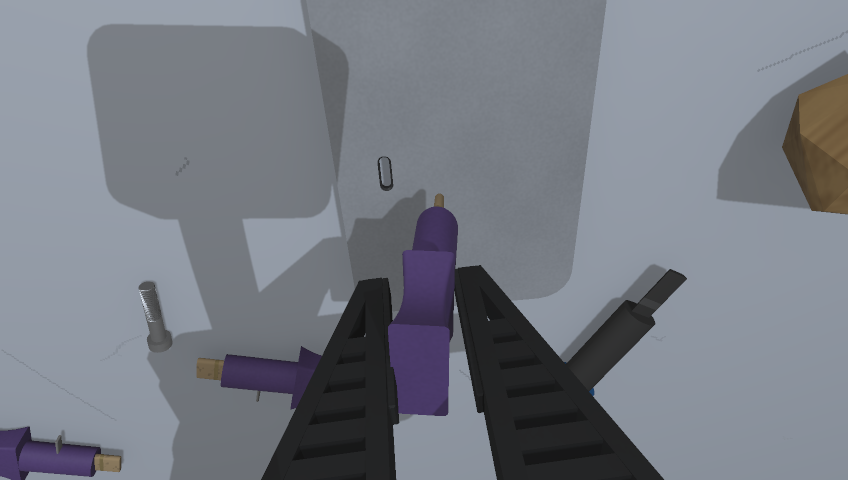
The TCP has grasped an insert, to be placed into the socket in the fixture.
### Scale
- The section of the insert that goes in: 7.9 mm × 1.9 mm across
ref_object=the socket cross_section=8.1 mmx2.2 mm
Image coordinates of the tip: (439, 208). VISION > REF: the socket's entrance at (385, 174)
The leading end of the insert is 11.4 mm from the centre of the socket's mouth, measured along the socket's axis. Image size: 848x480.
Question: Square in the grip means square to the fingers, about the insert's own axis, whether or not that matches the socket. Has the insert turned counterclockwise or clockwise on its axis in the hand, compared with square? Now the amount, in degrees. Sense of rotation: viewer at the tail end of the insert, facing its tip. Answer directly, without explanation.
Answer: 5 degrees clockwise

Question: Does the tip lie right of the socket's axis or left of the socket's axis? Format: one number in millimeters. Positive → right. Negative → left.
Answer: 11

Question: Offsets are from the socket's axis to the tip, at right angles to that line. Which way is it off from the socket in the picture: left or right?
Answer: Right

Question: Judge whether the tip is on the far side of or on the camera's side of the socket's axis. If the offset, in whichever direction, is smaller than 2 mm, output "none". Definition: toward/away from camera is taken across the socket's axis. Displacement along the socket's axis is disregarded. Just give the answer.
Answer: Far side

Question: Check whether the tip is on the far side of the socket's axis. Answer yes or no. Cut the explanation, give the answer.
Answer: Yes

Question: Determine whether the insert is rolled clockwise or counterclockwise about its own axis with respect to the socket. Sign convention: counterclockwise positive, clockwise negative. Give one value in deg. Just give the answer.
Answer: -2

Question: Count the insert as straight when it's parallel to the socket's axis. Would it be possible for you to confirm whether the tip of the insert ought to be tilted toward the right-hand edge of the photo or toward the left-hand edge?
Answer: It ought to be tilted toward the left-hand edge.

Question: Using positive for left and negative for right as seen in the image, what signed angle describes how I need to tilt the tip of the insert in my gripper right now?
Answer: 9°

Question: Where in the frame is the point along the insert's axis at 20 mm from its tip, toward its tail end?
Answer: (432, 266)

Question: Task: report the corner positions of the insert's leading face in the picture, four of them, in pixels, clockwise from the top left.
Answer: (435, 192), (444, 193), (443, 223), (435, 223)

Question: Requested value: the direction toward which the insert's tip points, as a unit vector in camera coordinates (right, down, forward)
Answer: [0.08, -0.59, 0.81]

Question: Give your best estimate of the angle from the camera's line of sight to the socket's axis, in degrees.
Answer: 29

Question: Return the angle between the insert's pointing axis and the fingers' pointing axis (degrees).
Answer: 11

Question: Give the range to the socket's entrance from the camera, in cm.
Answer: 12.9 cm

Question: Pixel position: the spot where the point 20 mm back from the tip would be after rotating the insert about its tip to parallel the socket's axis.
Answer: (449, 265)

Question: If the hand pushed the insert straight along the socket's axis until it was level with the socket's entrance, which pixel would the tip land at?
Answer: (435, 181)
